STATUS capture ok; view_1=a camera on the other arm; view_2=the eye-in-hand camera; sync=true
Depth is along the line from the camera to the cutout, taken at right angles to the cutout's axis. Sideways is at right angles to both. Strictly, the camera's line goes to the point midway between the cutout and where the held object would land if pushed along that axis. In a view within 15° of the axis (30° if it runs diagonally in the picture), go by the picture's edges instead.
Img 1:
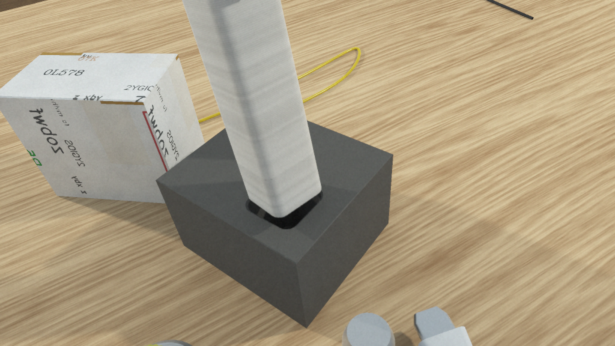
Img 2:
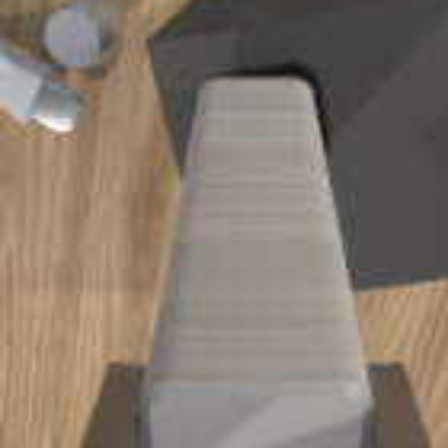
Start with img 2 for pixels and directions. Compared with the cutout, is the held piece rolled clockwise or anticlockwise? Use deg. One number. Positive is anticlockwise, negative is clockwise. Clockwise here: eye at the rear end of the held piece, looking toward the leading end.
-12
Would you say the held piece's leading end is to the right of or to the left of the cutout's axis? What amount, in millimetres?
1.9 mm left
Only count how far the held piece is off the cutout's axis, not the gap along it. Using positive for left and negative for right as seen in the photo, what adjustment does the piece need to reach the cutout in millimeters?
-1.9 mm
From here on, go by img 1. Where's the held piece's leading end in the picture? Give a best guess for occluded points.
[285, 194]
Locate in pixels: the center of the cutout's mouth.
[284, 199]
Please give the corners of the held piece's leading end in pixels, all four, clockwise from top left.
[249, 197], [289, 172], [322, 190], [280, 219]
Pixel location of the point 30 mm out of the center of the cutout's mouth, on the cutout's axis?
[275, 146]
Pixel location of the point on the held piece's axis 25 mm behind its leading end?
[271, 145]
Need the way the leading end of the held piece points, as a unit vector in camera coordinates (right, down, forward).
[0.19, 0.80, 0.56]
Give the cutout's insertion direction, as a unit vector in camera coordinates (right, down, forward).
[0.08, 0.73, 0.68]
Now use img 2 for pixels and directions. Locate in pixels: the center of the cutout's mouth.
[268, 121]
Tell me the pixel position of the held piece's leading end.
[256, 127]
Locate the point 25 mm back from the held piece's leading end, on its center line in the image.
[256, 178]
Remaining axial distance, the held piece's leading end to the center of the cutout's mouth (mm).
4.9 mm
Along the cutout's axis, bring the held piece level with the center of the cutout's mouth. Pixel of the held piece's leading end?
[259, 119]
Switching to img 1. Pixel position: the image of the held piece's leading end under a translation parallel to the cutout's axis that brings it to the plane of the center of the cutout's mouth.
[286, 202]
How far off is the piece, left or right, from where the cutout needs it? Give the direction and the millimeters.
0.8 mm right
